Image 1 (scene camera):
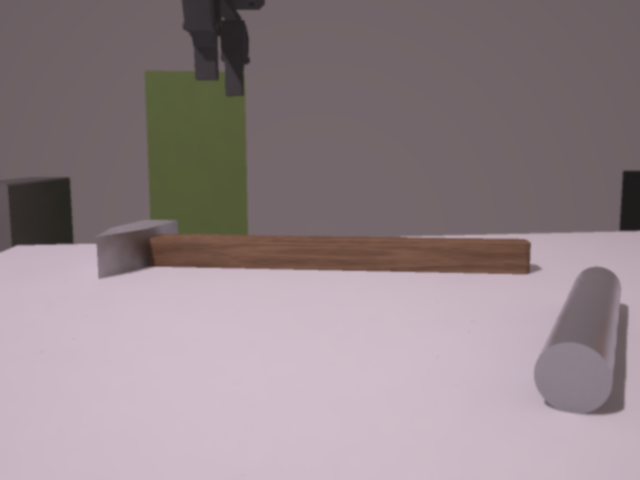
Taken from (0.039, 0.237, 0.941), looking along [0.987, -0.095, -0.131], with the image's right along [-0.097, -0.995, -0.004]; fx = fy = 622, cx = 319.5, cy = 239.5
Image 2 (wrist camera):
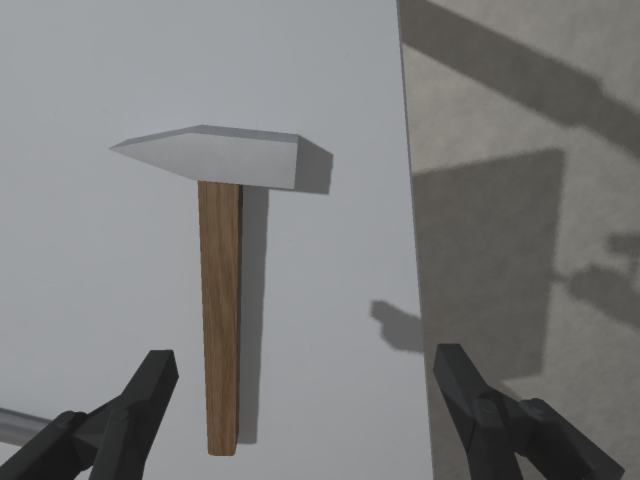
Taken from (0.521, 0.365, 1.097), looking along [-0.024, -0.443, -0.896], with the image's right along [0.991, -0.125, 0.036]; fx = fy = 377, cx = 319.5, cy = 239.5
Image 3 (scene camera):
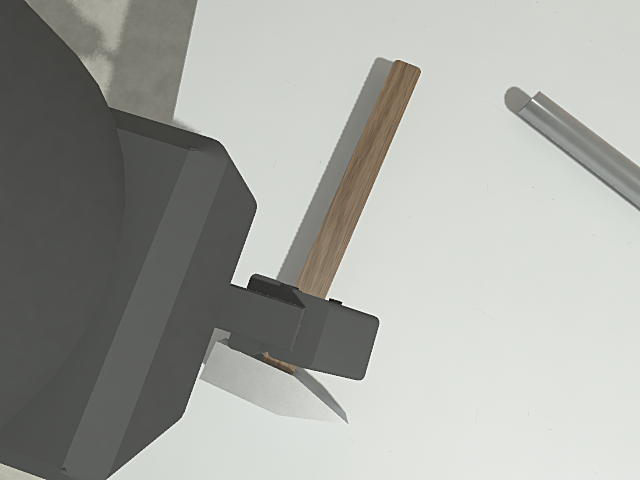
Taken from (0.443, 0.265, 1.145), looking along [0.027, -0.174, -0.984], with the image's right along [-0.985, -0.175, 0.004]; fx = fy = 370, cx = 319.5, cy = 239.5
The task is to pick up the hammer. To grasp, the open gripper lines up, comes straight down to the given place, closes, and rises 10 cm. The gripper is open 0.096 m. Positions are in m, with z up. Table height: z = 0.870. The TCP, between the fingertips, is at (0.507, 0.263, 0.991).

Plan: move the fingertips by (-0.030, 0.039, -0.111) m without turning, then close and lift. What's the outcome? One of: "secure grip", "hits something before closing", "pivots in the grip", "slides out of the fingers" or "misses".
secure grip

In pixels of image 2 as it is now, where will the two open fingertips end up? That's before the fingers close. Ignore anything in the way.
(163, 181) and (327, 179)

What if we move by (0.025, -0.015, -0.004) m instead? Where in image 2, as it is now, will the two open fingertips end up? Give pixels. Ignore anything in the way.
(254, 377) and (494, 371)

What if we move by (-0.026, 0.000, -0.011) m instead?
(120, 350) and (362, 345)
